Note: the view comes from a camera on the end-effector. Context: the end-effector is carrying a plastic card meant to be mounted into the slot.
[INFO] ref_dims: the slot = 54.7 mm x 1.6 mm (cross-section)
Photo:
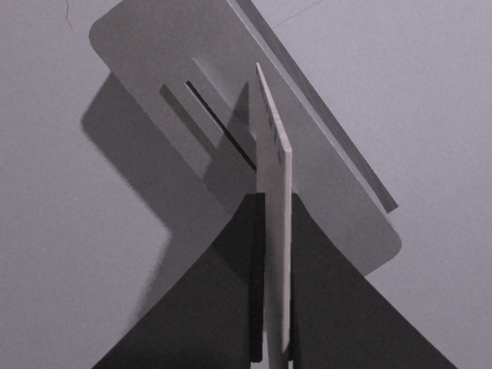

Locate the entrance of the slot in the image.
x=233, y=141

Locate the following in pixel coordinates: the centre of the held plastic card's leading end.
x=257, y=136

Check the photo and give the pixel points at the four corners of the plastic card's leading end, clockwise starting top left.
x=256, y=66, x=258, y=66, x=259, y=200, x=256, y=200

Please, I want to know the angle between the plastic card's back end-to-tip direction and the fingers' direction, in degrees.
6 degrees

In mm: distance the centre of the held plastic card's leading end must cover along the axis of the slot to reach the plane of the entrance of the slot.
1.7 mm

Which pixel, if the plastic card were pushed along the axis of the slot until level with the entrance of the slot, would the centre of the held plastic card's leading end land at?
x=258, y=134

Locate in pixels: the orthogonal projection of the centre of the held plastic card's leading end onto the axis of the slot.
x=232, y=142

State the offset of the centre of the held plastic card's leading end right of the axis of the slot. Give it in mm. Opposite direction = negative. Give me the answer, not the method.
7.9

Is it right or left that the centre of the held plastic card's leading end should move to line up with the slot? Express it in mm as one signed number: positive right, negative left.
-7.9

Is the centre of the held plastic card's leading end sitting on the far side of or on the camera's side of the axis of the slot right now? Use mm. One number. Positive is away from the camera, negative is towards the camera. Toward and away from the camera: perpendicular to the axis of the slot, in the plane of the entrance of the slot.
-5.4

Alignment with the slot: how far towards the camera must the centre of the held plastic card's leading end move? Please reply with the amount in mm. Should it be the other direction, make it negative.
-5.4

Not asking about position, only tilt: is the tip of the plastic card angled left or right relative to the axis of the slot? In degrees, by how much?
left, 6 degrees

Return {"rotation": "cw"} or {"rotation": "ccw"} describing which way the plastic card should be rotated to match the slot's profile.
{"rotation": "ccw"}

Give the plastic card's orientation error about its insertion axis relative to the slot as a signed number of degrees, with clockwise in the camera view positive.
36°
